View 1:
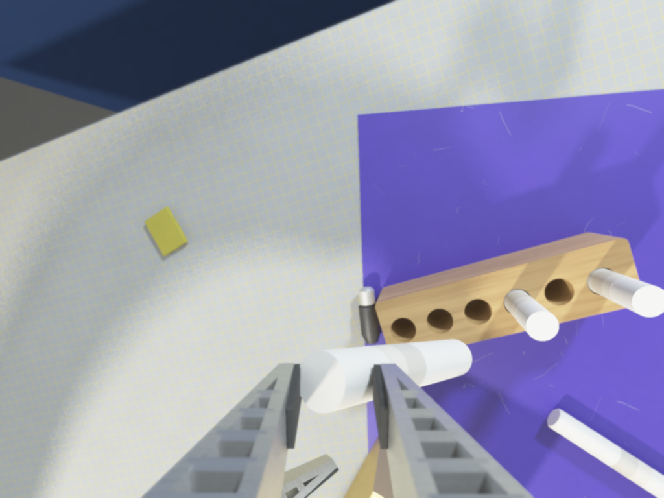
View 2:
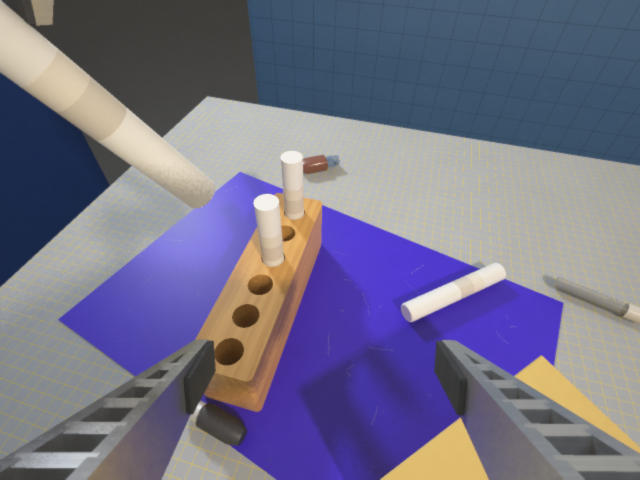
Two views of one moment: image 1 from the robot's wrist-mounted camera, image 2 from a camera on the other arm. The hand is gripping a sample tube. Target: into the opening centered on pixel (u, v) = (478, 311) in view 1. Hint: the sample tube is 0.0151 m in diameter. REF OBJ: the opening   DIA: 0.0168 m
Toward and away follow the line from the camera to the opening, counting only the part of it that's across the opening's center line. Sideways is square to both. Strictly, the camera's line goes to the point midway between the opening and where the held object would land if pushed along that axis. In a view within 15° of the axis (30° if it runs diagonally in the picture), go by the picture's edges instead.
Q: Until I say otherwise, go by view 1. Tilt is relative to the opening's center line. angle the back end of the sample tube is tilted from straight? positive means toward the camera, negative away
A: +23.4°
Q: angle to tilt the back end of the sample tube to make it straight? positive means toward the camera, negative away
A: -23.4°
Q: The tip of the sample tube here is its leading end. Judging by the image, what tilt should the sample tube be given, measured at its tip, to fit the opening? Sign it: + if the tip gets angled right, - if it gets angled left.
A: -17.6°
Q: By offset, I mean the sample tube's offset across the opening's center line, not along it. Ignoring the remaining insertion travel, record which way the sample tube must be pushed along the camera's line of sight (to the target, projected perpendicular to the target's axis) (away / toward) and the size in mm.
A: Away, 11 mm
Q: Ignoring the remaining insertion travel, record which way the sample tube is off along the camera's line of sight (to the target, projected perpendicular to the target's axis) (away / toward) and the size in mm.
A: Toward, 11 mm
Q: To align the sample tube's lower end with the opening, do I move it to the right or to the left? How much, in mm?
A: 19 mm right
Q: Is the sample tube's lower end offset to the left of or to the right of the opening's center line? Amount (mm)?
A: 19 mm left
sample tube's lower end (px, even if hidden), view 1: (455, 357)
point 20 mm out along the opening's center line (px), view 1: (482, 320)
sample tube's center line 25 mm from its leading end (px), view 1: (431, 361)
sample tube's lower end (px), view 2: (202, 194)
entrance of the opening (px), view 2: (260, 284)
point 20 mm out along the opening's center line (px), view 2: (257, 265)
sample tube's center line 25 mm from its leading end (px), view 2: (159, 161)
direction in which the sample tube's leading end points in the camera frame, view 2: [0.41, 0.42, 0.81]
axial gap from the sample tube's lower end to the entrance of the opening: 91 mm
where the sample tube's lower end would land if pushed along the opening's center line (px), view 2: (234, 306)
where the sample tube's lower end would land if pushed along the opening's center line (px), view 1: (442, 305)
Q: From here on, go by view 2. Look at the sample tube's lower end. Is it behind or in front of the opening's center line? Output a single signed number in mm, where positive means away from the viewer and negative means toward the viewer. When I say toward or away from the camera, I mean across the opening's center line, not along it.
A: -12
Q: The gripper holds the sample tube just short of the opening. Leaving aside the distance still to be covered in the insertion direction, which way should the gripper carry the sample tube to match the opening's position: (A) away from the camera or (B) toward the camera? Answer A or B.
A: A
